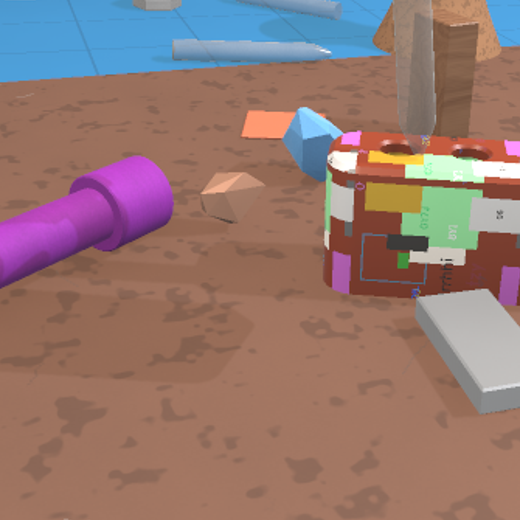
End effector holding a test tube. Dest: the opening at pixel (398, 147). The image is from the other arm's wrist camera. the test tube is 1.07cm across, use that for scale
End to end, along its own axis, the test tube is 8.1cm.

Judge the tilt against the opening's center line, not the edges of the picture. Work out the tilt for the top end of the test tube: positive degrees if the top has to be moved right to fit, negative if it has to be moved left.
+7°

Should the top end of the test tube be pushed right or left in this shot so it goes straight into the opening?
Right.

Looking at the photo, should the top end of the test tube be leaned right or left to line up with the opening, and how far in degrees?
Right, 7°

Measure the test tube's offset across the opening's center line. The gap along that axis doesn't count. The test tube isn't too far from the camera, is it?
No, it isn't.

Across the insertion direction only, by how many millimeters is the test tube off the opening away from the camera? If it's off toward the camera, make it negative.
-8.1 mm

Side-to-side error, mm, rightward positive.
6.1 mm

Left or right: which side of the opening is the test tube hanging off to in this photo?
right

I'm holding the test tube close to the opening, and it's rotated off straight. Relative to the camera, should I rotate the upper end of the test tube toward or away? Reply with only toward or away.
toward
